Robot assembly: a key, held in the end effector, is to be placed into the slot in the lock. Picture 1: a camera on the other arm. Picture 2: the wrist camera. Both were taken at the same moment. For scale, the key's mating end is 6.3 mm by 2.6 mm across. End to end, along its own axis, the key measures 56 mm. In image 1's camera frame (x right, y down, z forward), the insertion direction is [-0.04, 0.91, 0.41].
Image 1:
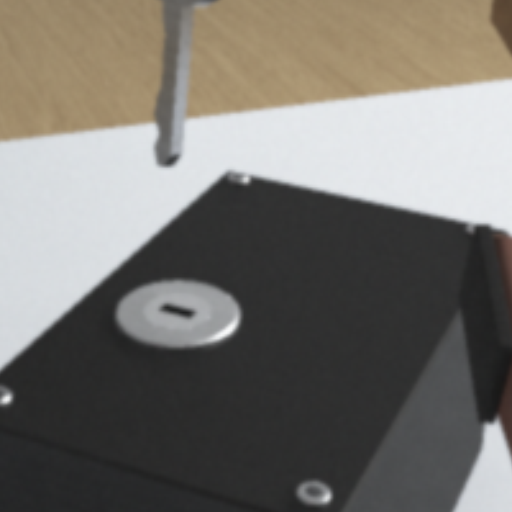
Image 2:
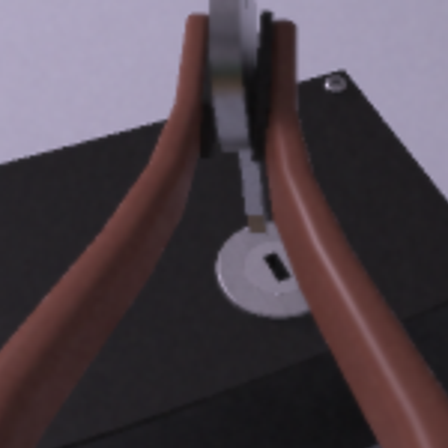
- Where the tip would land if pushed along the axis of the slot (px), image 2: (250, 311)
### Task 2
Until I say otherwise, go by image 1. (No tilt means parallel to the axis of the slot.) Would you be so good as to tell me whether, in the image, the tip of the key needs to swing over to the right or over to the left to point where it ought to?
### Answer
It needs to swing 4.2° over to the right.
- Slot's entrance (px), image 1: (177, 311)
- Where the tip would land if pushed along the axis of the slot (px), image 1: (165, 279)
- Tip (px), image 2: (259, 231)
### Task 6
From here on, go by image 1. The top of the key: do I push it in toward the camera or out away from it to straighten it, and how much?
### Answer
In toward the camera, 7.1 degrees
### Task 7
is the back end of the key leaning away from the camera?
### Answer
yes
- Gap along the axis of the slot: 23.8 mm
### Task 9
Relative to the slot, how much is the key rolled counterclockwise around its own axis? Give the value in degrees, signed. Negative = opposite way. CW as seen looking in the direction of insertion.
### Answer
-27.5
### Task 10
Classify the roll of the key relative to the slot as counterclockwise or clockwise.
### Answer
Clockwise
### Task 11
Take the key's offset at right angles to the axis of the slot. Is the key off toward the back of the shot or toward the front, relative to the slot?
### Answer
Toward the back
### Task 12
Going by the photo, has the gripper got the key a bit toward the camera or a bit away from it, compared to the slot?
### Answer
A bit away from the camera, 11.3 mm.
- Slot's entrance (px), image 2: (277, 267)
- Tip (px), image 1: (165, 165)
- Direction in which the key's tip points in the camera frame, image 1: [-0.10, 0.95, 0.28]
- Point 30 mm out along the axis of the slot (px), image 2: (291, 160)
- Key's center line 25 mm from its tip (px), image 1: (175, 30)
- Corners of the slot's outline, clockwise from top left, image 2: (262, 256), (276, 251), (292, 277), (278, 282)
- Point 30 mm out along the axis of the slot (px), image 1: (178, 160)
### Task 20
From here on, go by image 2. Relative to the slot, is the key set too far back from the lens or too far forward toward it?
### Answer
Too far forward toward the lens, 10.8 mm.
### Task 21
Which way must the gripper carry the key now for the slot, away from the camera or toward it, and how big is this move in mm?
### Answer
Away from the camera, 10.8 mm.
